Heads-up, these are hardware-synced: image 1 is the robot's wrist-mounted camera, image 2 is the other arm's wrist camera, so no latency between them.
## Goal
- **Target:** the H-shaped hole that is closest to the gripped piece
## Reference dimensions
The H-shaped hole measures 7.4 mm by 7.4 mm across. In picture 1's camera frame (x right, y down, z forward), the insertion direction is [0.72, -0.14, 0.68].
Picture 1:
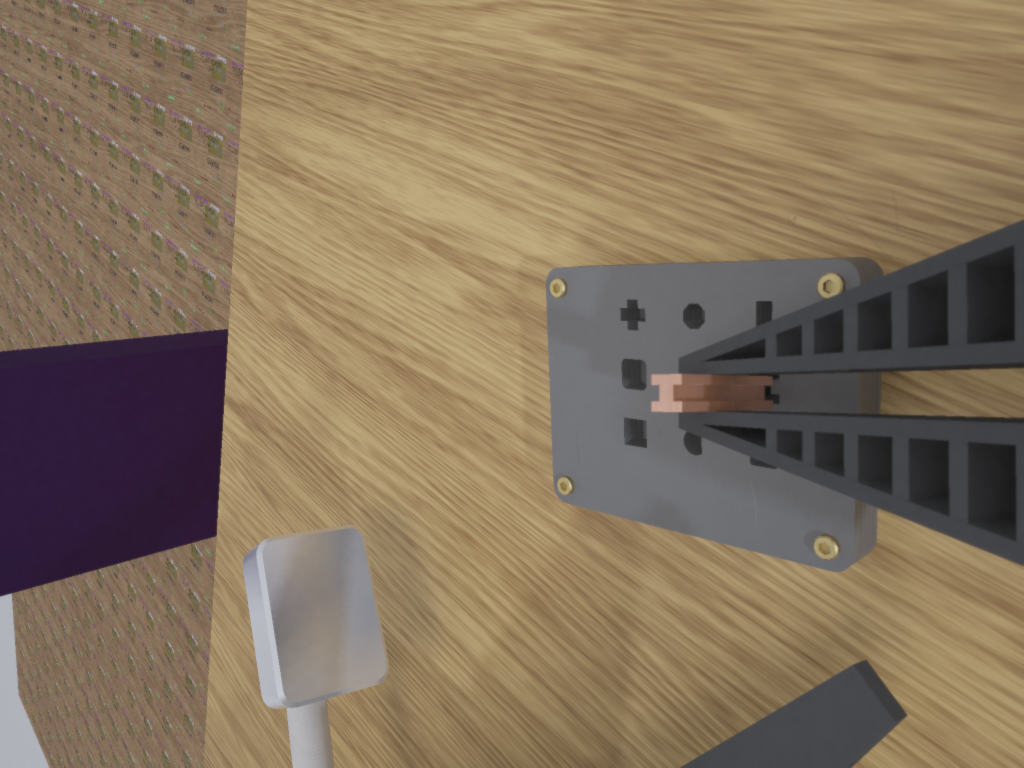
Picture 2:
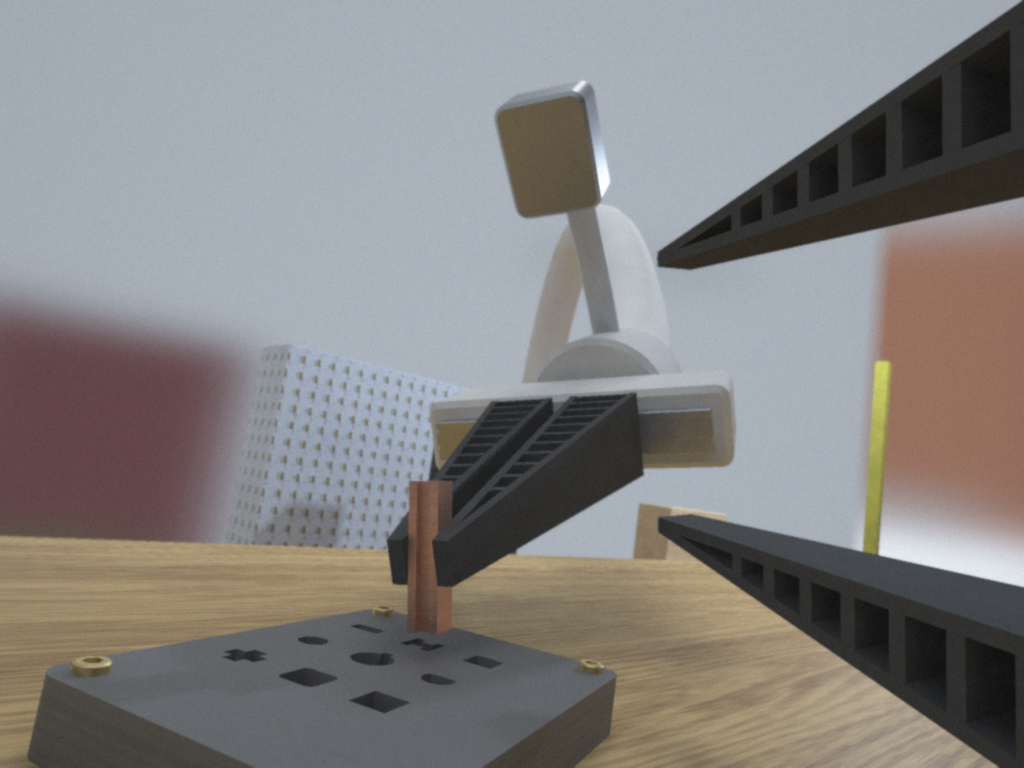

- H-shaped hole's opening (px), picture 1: (763, 386)
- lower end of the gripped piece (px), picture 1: (757, 393)
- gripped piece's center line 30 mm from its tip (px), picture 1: (673, 393)
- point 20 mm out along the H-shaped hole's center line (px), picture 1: (714, 400)
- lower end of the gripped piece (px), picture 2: (429, 630)
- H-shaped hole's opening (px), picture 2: (422, 644)
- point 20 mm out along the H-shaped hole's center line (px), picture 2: (437, 551)
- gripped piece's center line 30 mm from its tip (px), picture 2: (430, 491)
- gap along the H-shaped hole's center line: 3.1 mm
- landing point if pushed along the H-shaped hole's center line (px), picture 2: (427, 645)
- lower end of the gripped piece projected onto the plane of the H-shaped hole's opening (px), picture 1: (765, 390)
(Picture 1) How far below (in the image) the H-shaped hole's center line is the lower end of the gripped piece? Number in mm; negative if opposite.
1.0
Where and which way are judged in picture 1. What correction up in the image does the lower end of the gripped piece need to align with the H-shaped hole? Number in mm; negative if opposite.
1.0
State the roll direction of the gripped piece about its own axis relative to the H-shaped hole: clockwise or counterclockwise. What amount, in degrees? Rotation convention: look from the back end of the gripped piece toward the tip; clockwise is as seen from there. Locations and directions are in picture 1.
counterclockwise, 5°
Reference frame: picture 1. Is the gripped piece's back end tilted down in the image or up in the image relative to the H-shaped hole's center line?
up
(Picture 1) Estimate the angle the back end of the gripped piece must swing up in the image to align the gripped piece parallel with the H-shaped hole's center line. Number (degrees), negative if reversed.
-9
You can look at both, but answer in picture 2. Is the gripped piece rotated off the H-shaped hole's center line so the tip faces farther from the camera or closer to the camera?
closer
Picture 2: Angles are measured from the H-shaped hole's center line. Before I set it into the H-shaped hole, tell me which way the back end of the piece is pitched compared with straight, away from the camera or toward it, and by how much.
Away from the camera by 2°
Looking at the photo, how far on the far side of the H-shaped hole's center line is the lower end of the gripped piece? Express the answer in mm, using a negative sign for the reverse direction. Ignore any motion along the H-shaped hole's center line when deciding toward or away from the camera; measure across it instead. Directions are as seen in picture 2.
-0.2
